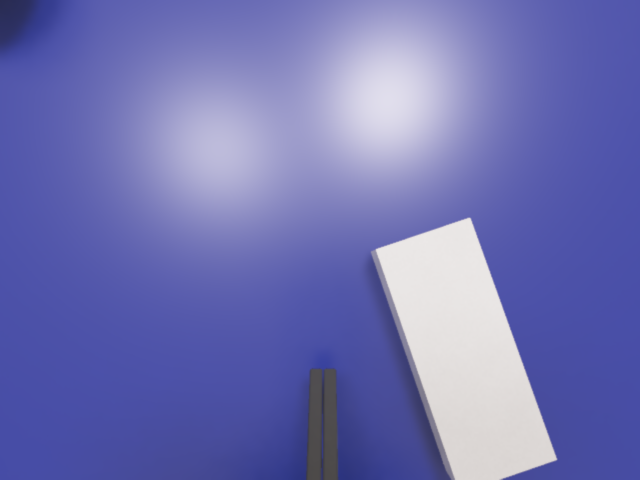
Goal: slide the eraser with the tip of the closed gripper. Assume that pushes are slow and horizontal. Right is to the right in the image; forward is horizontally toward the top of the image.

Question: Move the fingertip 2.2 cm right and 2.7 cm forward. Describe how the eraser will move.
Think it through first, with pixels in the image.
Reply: The push goes from (322, 379) to (413, 269).
In the image, it goes mostly up.
The center of mass is at (457, 348).
The push's line passes left of the center of mass.
Pushing up, left of the center of mass, turns it clockwise.
Answer: It slides, and turns clockwise by about 15° (seen from above).
